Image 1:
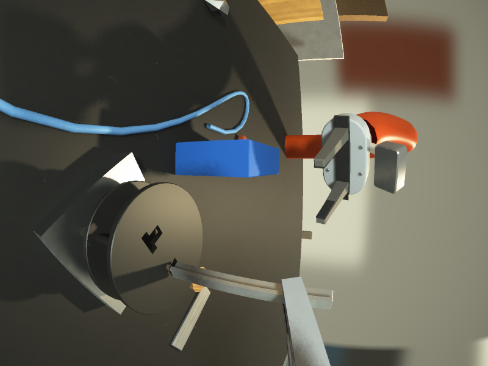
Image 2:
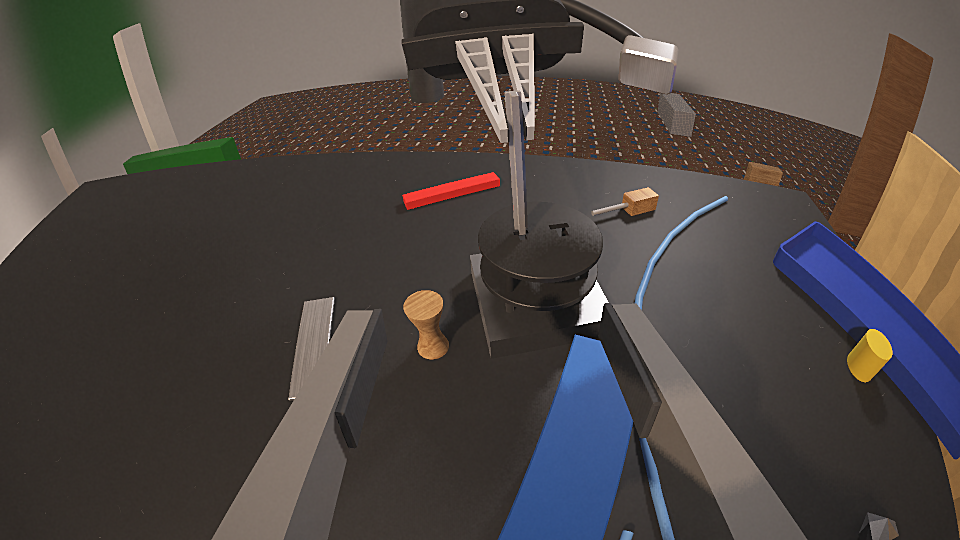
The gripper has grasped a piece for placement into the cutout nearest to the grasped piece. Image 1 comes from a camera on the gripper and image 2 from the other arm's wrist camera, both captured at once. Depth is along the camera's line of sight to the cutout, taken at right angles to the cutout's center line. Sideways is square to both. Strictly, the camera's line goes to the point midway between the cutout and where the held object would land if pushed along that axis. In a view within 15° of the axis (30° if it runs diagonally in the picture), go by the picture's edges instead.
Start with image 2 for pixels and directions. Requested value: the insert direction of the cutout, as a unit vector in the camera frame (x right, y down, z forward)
[0.06, 0.74, 0.67]
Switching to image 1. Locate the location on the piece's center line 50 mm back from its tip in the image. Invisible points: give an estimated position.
(262,289)
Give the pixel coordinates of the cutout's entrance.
(172,265)
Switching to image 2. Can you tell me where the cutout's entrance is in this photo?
(522,235)
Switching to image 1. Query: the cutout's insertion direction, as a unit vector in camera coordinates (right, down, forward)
[-0.92, -0.04, 0.39]
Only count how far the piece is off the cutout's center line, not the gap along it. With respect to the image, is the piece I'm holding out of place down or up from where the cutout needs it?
down
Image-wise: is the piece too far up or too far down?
Too far down
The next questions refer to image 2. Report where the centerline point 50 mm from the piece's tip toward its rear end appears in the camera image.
(517,155)
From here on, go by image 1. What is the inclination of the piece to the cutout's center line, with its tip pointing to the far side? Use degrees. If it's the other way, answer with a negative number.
-4
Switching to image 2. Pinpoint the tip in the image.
(521,231)
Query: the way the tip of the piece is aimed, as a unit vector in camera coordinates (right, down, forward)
[0.11, 0.71, 0.70]
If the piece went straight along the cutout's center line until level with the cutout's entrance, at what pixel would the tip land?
(521,234)
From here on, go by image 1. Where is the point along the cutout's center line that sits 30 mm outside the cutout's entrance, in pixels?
(219,278)
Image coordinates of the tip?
(174,268)
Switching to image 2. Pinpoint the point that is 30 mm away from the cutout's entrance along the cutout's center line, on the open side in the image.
(522,191)
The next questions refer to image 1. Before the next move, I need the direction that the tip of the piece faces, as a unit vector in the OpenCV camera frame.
[-0.94, -0.07, 0.32]
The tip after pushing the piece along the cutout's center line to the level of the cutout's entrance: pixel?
(171,267)
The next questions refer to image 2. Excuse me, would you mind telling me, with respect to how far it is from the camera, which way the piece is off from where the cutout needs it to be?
Too far from the camera
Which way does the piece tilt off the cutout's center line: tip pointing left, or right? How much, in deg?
Right, 3°
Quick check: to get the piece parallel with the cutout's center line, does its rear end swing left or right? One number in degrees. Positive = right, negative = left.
+3
